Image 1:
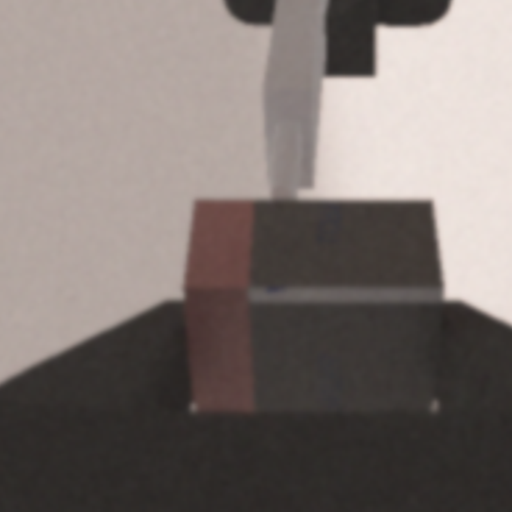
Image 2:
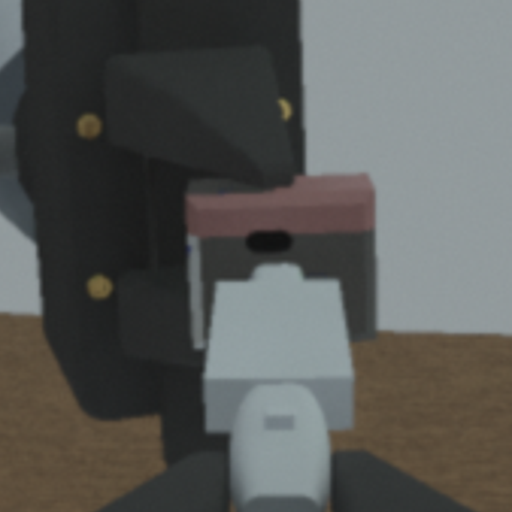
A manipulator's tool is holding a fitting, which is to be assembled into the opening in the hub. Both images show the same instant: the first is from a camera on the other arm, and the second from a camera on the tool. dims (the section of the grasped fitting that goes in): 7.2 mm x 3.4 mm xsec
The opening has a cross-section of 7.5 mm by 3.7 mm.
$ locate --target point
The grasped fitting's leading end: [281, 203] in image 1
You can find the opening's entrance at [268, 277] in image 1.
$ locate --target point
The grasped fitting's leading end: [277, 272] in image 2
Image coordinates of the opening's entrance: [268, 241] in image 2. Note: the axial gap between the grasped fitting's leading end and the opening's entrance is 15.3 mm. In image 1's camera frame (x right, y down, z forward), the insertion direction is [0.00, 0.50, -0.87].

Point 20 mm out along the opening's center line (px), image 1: [273, 173]
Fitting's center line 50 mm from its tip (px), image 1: [304, 7]
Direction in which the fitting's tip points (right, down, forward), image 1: [-0.05, 0.51, -0.86]
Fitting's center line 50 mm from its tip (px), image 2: [279, 409]
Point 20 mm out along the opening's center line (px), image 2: [270, 273]
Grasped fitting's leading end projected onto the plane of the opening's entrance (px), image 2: [276, 248]
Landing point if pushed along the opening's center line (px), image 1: [278, 285]
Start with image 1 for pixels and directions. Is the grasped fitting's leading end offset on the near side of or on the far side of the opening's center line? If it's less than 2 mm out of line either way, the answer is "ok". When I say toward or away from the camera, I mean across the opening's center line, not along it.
ok
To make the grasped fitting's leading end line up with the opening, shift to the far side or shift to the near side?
Near side
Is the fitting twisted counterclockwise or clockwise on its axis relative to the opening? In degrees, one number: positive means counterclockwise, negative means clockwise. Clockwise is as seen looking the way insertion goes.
-1
